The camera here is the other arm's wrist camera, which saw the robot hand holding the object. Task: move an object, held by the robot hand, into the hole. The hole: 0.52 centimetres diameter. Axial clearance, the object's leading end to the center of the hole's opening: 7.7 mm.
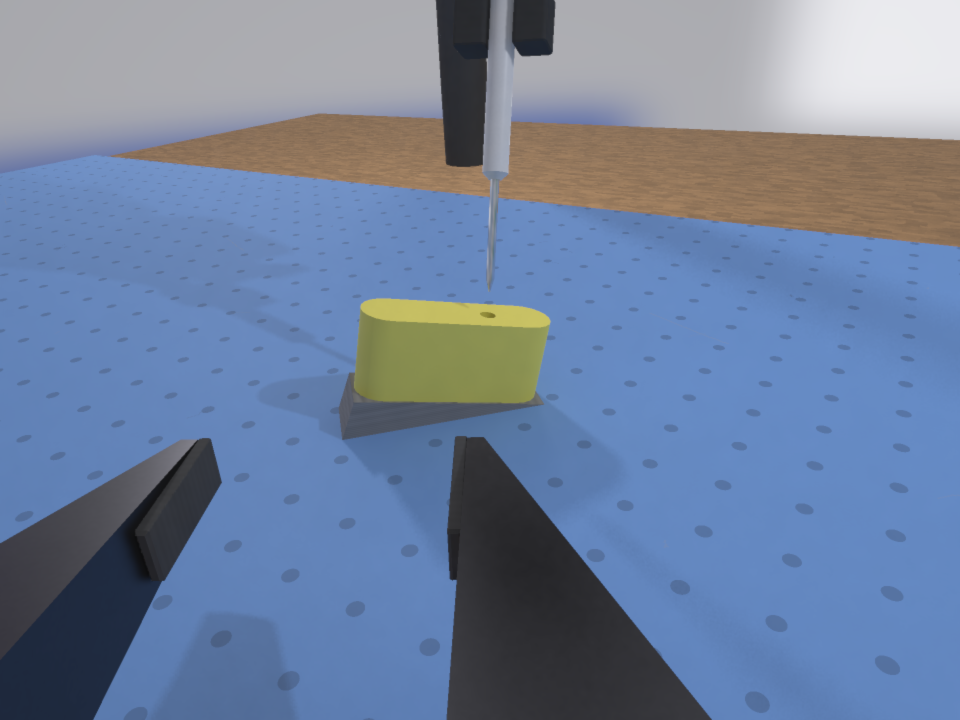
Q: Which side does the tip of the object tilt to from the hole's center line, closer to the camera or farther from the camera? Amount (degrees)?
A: 18° closer

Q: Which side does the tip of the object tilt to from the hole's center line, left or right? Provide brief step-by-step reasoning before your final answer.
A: Tip at [489, 291]
50 mm back along its center line: [497, 131]
If it were straight, that would be at [517, 129]
The difference has a component of 20.1 px left
At about 3.32 px/mm, that's 20.1 / 3.32 = 6.1 mm
Its rear end leans asin(6.1 / 50) = 7° that way, so its tip points right
Answer: Right
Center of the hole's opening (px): [487, 314]
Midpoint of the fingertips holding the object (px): [502, 50]
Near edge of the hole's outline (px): [487, 317]
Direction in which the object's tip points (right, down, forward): [-0.05, 0.99, 0.11]
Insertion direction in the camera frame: [-0.15, 0.89, 0.42]
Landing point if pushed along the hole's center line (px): [485, 314]
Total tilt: 20°
